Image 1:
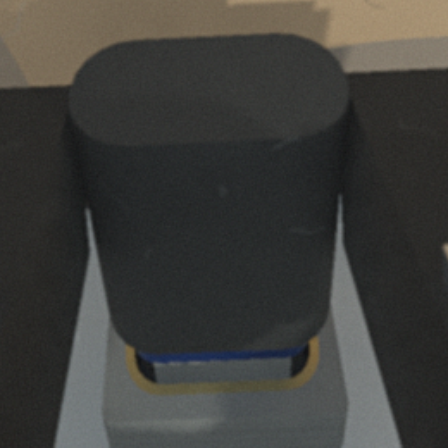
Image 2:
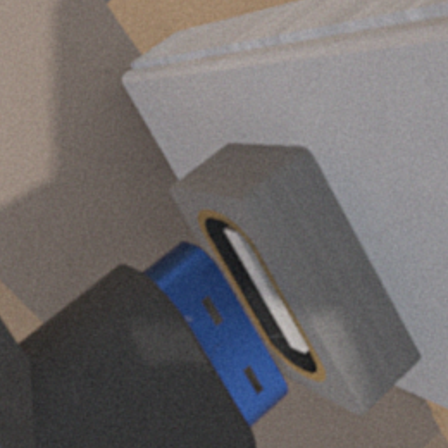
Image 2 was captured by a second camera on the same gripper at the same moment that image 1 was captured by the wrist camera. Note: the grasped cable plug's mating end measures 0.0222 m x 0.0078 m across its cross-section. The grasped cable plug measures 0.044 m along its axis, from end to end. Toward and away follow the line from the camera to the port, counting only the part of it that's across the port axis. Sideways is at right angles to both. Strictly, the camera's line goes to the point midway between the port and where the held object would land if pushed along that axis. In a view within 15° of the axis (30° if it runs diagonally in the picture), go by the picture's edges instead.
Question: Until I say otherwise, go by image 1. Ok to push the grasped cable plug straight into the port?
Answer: Yes. It's lined up and straight, so push it straight in.
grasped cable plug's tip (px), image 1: (220, 326)
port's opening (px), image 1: (221, 344)
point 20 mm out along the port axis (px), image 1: (217, 255)
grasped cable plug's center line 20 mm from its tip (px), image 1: (215, 233)
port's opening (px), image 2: (259, 295)
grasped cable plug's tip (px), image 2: (234, 316)
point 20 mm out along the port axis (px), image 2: (133, 403)
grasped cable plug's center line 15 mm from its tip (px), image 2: (138, 398)
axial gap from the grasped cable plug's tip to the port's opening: 4.2 mm
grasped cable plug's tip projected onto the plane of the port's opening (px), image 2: (259, 295)
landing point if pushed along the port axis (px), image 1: (221, 343)
